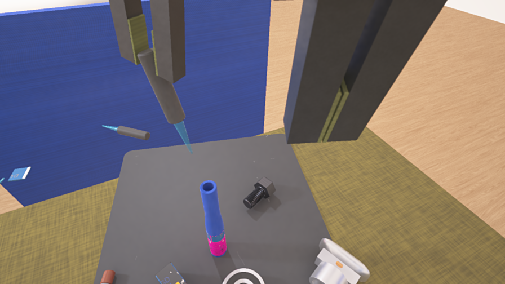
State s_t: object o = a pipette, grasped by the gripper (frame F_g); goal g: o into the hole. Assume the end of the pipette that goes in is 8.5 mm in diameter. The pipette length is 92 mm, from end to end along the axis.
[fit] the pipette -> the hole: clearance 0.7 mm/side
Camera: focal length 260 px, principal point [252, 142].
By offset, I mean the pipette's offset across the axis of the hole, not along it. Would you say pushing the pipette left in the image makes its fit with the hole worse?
Yes

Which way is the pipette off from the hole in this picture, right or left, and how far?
Left, 8.5 mm

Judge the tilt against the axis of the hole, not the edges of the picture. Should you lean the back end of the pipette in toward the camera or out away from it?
toward

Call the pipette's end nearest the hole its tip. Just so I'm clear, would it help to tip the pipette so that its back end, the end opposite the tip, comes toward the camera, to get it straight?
Yes

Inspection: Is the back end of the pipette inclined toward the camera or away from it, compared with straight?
The back end is inclined 10° away from the camera.

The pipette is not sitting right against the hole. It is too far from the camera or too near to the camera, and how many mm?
Too far from the camera, by 27.3 mm.

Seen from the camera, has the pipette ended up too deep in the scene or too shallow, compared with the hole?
Too deep

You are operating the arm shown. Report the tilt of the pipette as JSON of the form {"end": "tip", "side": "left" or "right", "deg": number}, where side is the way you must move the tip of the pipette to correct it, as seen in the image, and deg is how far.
{"end": "tip", "side": "left", "deg": 10}
